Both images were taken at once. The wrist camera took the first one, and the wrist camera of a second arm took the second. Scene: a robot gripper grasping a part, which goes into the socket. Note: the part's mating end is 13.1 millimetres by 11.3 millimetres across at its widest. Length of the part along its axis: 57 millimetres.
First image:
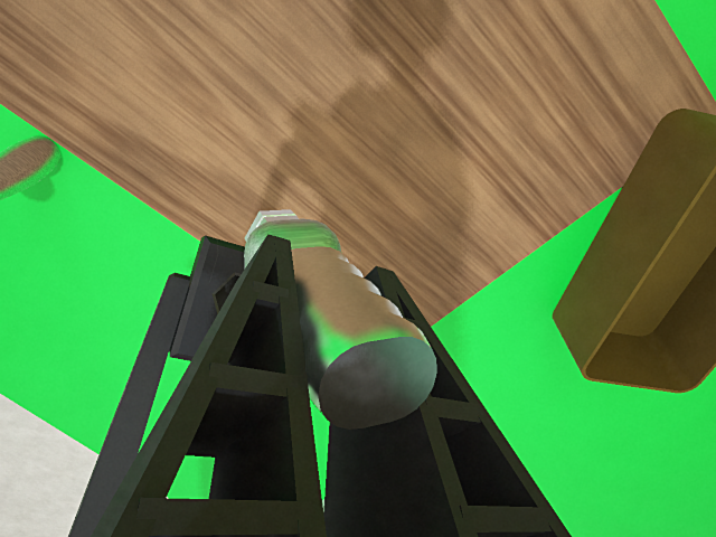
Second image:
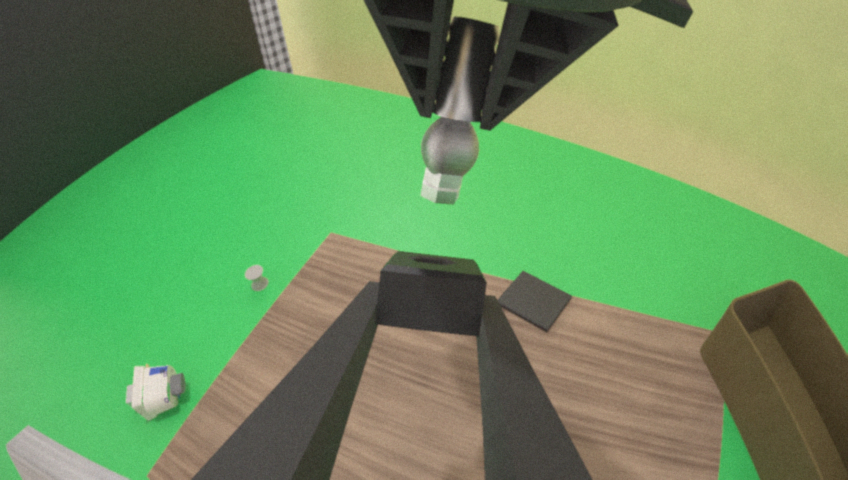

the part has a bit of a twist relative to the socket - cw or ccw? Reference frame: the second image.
ccw

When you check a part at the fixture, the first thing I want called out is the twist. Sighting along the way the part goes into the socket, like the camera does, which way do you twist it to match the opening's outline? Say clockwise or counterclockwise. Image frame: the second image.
clockwise

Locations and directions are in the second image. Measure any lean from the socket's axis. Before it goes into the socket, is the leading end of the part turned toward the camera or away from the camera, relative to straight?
away

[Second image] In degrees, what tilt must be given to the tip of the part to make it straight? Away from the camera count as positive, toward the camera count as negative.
-18°

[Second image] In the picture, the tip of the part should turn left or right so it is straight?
right

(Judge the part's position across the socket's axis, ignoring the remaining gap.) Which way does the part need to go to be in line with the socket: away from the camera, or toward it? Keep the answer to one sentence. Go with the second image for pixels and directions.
It needs to go toward the camera.

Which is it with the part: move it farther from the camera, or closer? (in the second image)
Move it closer to the camera, 16.2 mm.

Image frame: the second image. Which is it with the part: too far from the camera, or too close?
Too far from the camera, 16.2 mm.
